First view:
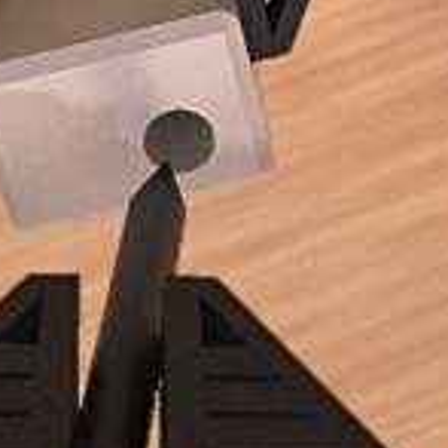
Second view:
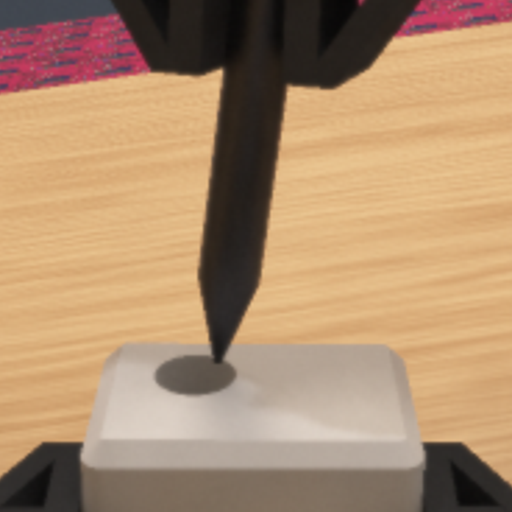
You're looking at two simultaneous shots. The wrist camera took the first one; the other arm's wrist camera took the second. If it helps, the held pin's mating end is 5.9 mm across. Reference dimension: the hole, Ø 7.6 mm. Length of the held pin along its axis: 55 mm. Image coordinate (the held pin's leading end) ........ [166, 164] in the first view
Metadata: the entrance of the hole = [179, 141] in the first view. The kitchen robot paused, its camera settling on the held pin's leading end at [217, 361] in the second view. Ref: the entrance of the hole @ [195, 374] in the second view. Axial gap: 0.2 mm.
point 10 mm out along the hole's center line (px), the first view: [181, 193]
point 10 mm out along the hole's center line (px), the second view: [195, 276]
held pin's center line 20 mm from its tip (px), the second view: [243, 167]
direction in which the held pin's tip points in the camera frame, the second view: [-0.15, 0.94, 0.31]
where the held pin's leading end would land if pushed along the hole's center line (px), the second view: [217, 362]
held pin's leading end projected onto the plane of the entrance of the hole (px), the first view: [166, 164]

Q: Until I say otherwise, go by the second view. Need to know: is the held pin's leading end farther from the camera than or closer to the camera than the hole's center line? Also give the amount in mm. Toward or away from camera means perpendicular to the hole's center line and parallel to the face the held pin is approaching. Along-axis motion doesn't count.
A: 2.2 mm farther

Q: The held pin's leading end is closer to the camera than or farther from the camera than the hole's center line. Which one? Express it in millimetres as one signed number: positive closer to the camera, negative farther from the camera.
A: -2.2

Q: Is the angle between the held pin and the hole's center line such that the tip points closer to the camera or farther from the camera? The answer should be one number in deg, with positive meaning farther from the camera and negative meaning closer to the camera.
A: 2

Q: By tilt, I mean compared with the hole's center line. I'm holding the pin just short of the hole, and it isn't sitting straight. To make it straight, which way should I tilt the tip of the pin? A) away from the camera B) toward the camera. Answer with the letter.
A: B

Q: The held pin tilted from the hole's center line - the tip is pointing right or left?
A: left

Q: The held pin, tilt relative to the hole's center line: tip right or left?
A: left

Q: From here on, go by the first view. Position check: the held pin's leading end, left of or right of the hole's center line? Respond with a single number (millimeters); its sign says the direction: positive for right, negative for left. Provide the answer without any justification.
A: -1.5

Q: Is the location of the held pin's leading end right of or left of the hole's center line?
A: left
